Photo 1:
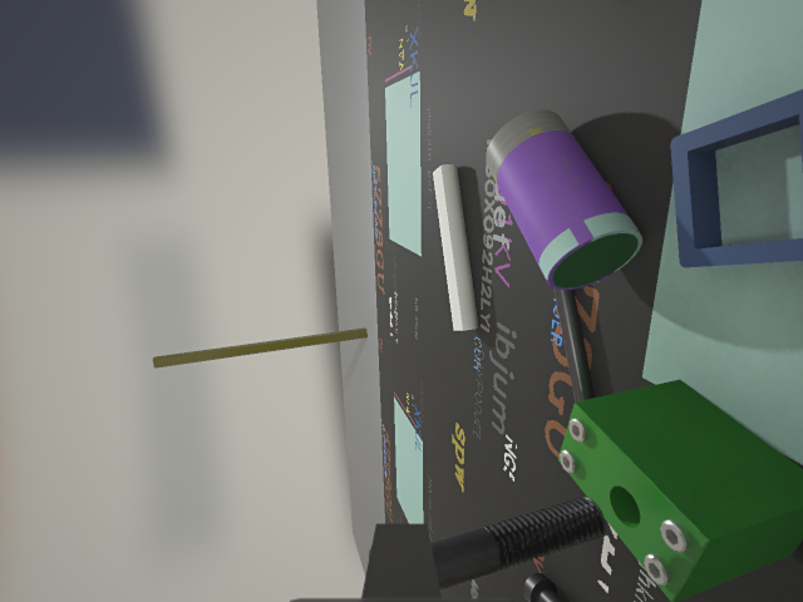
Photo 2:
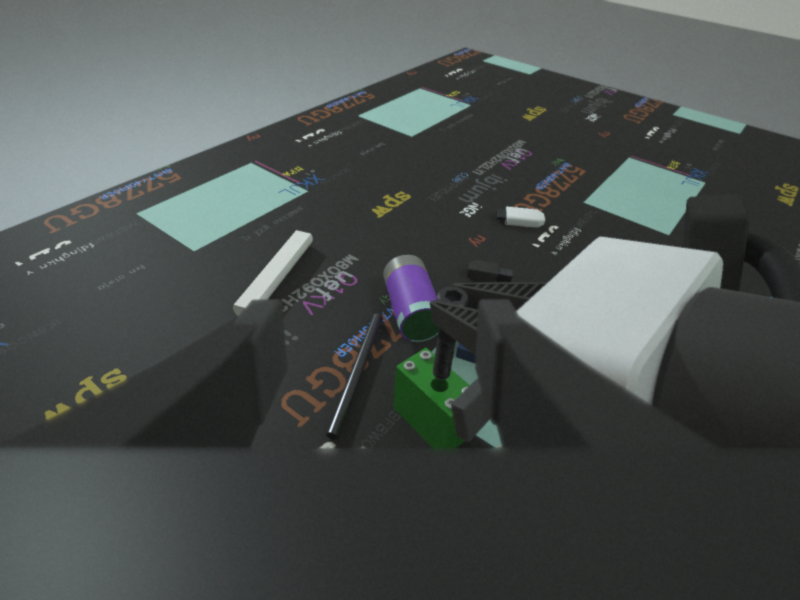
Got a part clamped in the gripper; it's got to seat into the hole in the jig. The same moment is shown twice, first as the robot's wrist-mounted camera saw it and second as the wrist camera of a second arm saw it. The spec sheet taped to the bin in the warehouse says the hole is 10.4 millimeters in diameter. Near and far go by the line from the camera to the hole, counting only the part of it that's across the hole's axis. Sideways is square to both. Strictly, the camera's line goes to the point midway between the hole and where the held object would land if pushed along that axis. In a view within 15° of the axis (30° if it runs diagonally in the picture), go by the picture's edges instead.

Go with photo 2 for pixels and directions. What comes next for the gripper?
It's lined up and straight, so push it straight in.
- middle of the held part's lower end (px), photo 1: (592, 516)
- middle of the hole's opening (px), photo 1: (624, 506)
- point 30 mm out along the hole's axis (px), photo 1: (525, 537)
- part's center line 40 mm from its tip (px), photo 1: (450, 561)
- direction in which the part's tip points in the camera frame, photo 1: [0.95, -0.12, 0.30]
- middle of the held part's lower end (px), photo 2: (441, 373)
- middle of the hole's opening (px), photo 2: (439, 384)
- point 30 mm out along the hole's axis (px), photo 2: (445, 348)
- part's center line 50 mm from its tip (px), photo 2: (451, 307)
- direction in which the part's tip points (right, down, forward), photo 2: [-0.05, 0.74, 0.67]
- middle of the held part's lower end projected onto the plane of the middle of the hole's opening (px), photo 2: (439, 384)
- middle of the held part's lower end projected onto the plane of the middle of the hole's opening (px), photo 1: (624, 506)
